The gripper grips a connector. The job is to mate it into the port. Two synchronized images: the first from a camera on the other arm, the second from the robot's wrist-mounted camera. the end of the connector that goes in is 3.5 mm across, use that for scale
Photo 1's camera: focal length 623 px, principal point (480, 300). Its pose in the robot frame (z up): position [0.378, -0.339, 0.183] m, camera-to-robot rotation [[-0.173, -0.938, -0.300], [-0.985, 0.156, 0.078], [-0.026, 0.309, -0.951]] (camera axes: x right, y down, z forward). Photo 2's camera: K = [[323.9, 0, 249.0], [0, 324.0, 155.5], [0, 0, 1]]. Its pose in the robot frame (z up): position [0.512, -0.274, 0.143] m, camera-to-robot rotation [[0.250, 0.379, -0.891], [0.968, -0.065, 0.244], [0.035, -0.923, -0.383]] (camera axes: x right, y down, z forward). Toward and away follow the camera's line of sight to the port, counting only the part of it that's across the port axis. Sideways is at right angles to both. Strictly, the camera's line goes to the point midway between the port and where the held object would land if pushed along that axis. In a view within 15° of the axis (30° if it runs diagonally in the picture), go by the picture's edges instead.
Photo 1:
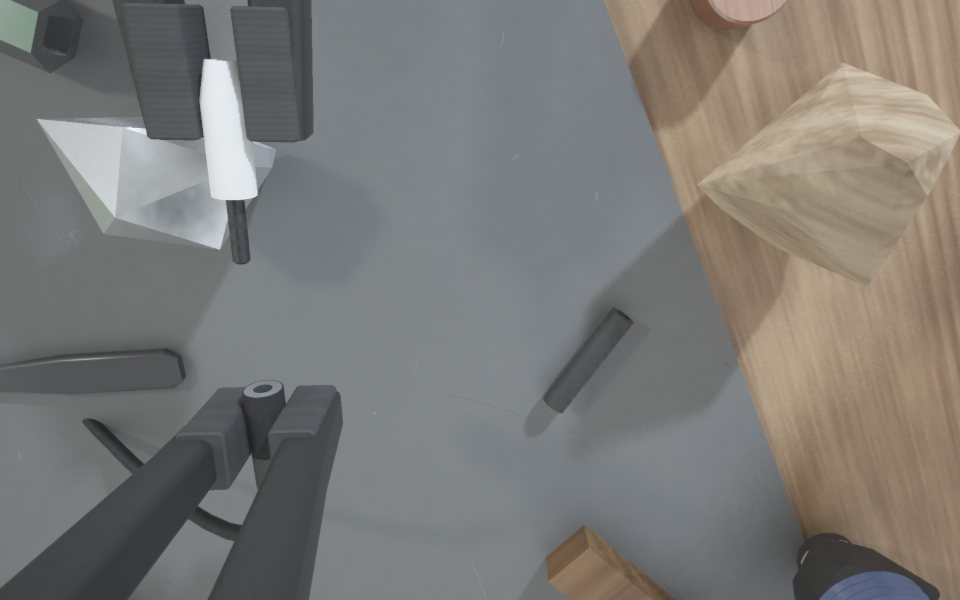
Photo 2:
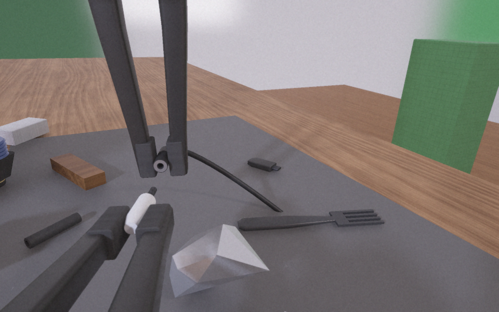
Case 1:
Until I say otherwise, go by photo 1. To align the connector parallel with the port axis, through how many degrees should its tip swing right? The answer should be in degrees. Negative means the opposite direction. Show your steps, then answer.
Tip at (241, 262)
30 mm back along its center line: (225, 110)
If it were straight, that would be at (219, 109)
The difference has a component of 5.5 px right
At about 5.69 px/mm, that's 5.5 / 5.69 = 1.0 mm
Its tail end leans asin(1.0 / 30) = 2° that way, so its tip points left
Final answer: 2
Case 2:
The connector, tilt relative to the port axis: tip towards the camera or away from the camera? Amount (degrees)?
4° away
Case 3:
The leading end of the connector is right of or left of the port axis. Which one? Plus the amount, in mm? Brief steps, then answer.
Tip at (241, 262), port at (262, 388)
Gap along the axis ≈ 28.3 mm
Pushed straight in, it lands at (259, 386)
Its miss has a component of 2.8 px left
Scale that way ≈ 4.86 px/mm
Offset = 2.8 / 4.86 = 0.6 mm
Final answer: 0.6 mm left
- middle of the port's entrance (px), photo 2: (160, 166)
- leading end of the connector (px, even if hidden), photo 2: (153, 189)
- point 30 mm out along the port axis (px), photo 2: (151, 188)
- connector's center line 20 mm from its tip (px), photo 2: (143, 207)
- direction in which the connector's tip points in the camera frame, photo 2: [-0.04, -0.32, 0.95]
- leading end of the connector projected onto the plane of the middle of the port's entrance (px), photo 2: (162, 167)
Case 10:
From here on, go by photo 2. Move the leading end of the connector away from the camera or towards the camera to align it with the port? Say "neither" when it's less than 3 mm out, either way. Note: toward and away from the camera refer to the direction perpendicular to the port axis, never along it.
neither
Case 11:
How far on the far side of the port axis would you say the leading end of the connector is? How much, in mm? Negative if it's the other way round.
0.6
